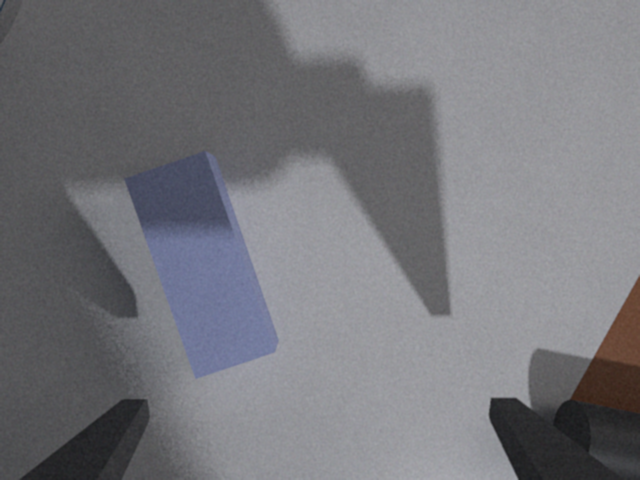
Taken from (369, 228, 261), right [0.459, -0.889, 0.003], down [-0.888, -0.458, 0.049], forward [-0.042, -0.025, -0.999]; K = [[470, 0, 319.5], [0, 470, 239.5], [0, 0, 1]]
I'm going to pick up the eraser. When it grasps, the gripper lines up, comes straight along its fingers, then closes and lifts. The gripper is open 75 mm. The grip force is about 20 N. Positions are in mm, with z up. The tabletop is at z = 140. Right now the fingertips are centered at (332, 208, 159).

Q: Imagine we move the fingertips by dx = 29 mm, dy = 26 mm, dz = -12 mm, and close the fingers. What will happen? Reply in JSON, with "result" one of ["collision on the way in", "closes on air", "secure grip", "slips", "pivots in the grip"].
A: {"result": "secure grip"}
